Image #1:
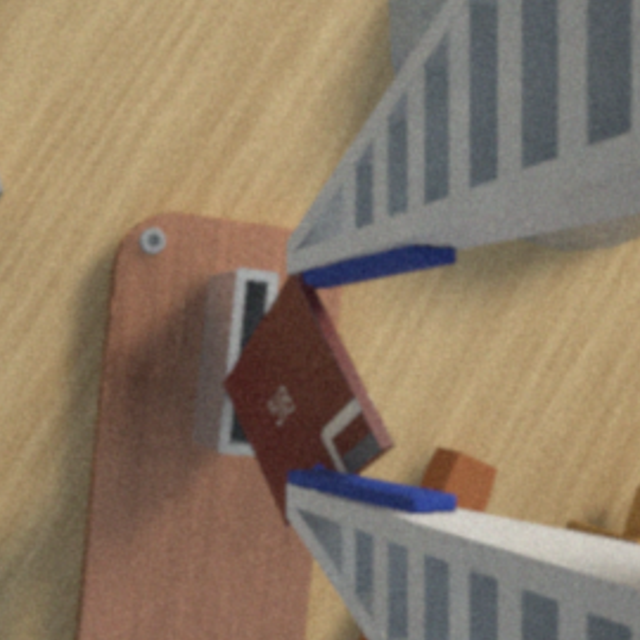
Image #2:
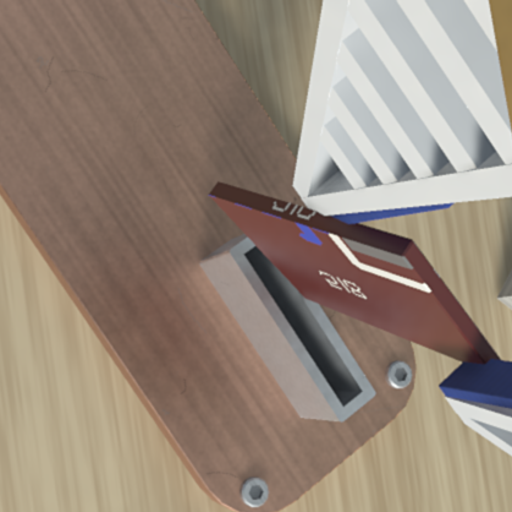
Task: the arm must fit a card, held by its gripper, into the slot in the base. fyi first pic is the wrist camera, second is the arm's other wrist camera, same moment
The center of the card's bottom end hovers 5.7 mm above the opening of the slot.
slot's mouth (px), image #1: (248, 362)
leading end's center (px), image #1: (259, 451)
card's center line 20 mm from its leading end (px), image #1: (305, 397)
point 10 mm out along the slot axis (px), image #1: (274, 365)
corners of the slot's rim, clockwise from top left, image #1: (246, 279), (268, 282), (251, 445), (229, 443)
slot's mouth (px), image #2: (304, 323)
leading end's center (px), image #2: (263, 243)
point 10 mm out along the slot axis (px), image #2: (335, 319)
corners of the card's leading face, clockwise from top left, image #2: (217, 181), (312, 286), (304, 298), (207, 194)
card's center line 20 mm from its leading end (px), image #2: (374, 282)
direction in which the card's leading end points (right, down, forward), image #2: [-0.60, -0.27, 0.75]
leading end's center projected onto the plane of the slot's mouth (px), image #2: (248, 248)
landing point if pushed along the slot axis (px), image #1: (245, 446)
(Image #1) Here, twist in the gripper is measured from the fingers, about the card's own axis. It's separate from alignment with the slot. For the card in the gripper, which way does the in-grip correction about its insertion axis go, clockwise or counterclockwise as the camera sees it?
clockwise
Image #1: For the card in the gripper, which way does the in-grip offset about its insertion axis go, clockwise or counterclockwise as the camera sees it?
counterclockwise
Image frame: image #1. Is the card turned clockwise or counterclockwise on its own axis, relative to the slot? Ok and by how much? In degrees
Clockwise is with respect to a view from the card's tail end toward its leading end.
21° counterclockwise
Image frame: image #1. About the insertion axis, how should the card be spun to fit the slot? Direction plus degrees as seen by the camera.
CW 21°
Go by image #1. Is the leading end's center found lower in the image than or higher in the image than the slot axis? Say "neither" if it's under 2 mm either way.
lower
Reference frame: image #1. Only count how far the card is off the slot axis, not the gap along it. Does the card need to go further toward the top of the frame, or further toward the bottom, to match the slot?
Further toward the top
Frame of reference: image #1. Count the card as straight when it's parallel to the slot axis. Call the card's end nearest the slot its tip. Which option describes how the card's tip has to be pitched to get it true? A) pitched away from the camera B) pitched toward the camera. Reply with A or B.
B
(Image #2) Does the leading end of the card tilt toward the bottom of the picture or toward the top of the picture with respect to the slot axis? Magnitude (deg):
24° up
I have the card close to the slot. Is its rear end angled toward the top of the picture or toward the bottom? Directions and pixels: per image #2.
Bottom
